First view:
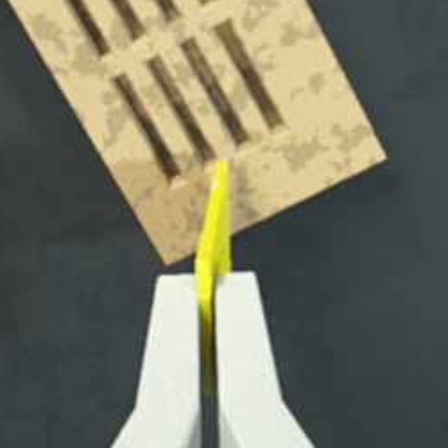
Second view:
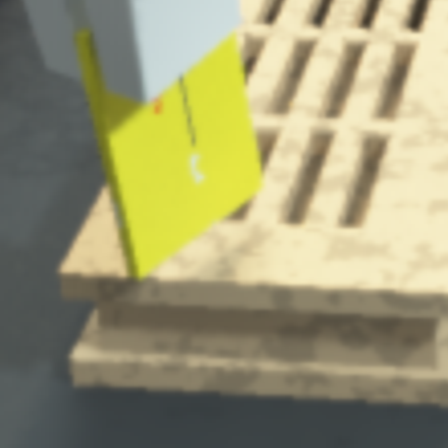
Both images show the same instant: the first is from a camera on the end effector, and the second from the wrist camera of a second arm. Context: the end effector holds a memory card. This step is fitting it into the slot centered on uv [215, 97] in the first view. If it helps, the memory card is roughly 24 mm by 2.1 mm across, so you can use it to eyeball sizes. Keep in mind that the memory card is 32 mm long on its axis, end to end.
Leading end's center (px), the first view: [223, 215]
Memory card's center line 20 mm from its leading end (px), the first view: [212, 280]
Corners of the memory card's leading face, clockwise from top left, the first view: [216, 159], [227, 159], [230, 269], [219, 269]
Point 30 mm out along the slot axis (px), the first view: [214, 167]
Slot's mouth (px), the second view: [305, 174]
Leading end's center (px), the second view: [198, 231]
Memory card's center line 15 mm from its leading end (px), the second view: [176, 123]
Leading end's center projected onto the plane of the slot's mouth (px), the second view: [200, 254]
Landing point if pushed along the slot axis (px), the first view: [223, 207]
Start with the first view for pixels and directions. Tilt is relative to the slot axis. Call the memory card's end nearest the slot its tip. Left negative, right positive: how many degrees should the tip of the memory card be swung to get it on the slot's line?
-6°
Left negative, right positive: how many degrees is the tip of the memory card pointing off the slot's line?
6°
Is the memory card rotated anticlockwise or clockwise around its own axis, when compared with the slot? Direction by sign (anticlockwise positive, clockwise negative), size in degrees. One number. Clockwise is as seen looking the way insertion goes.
-27
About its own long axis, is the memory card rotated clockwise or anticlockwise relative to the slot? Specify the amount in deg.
27 degrees clockwise
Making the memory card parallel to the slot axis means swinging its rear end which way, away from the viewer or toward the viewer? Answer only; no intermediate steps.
Toward
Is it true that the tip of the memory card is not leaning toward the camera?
No
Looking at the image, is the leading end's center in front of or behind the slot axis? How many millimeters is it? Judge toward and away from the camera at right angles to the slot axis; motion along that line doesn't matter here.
23.2 mm behind
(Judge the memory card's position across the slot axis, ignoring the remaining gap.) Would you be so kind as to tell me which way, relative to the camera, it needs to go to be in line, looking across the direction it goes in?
Toward the camera
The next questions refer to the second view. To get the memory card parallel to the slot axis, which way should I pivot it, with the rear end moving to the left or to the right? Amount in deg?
6 degrees right
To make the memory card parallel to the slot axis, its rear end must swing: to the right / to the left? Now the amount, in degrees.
6 degrees right
